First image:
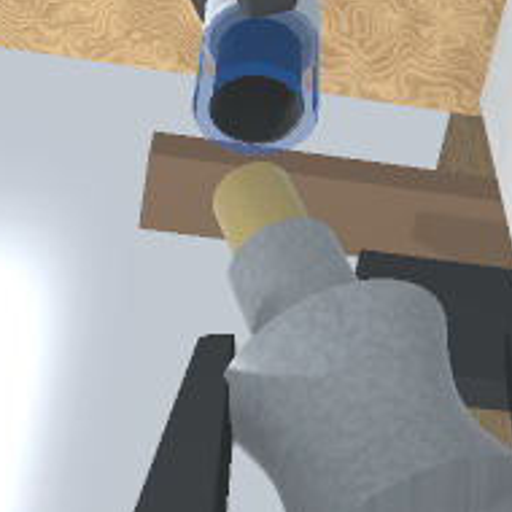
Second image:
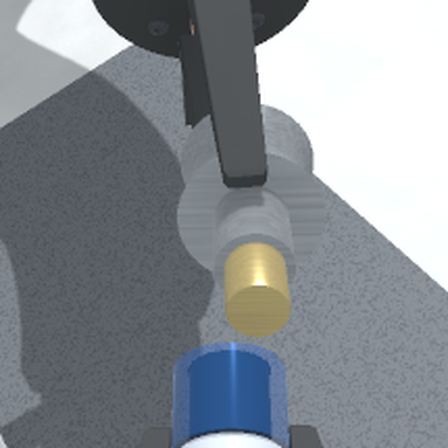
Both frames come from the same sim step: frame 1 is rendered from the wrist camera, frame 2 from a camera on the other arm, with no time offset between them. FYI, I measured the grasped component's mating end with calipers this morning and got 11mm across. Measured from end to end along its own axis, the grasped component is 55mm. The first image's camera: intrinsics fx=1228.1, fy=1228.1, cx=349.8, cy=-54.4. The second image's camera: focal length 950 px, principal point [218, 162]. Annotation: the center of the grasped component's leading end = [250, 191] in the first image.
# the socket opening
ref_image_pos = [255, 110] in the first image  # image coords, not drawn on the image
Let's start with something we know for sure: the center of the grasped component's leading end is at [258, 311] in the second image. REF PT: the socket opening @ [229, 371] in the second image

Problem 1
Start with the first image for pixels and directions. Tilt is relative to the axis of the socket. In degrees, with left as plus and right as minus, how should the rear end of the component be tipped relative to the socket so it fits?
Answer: +22°
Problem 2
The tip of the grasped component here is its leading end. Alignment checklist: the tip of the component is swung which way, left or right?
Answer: left
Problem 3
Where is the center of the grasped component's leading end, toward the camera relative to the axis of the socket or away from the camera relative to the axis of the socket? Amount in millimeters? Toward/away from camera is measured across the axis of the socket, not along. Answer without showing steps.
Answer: away, 4.9 mm
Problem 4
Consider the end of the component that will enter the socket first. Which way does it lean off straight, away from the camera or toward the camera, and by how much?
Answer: Away from the camera, 3°
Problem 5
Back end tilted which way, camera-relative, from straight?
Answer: Toward the camera.
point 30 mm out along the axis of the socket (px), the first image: [241, 281]
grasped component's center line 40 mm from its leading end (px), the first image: [365, 434]
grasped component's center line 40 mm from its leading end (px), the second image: [249, 196]
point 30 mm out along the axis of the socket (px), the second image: [227, 222]
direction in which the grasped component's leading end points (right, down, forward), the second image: [0.01, 0.44, -0.90]
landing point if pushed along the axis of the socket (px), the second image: [260, 369]
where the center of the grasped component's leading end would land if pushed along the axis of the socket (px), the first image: [254, 135]
